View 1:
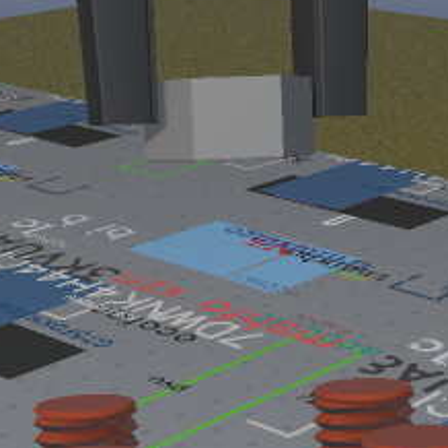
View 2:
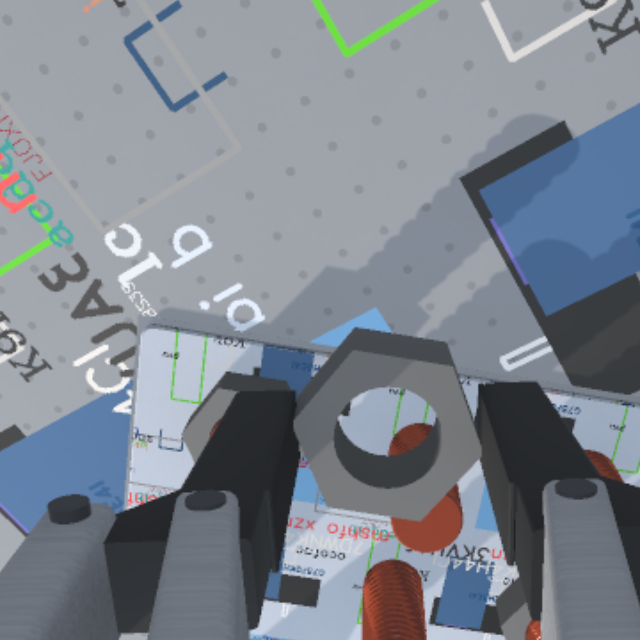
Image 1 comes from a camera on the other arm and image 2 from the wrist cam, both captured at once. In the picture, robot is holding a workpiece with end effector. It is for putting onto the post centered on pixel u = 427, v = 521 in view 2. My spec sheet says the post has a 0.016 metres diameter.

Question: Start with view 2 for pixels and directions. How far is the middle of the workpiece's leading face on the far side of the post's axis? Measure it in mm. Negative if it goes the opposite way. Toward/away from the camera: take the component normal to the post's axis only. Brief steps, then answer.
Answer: View 2: leading end at [387, 409], post at [427, 521]
View 1: leading end at [231, 158], post at [363, 385]
Let g be the gap along the axis, d the offset away from view 2's camera, and s the offset to the right in view 2
s ≈ -5.7 mm
In view 2 it looks -19.0 mm out along the axis: 0.44 g + 0.9 d + 0.03 s = -19.0
In view 1 it looks 39.8 mm out along the axis: 0.98 g - 0.16 d + 0.08 s = 39.8
Solving: g = 34.9 mm, d = -38.0 mm
=> -38.0
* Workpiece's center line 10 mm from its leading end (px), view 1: [228, 100]
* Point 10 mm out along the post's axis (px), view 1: [361, 321]
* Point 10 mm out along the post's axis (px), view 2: [429, 543]
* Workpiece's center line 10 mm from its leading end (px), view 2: [387, 430]
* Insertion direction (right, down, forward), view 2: [0.01, -0.39, 0.92]
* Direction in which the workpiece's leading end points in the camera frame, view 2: [0.01, -0.39, 0.92]
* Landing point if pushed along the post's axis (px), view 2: [385, 350]
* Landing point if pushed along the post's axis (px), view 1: [239, 357]
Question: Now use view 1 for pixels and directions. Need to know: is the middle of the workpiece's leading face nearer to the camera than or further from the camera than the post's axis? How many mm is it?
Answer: Further, 32.8 mm
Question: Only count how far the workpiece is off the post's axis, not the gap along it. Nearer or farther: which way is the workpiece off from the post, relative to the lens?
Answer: Farther
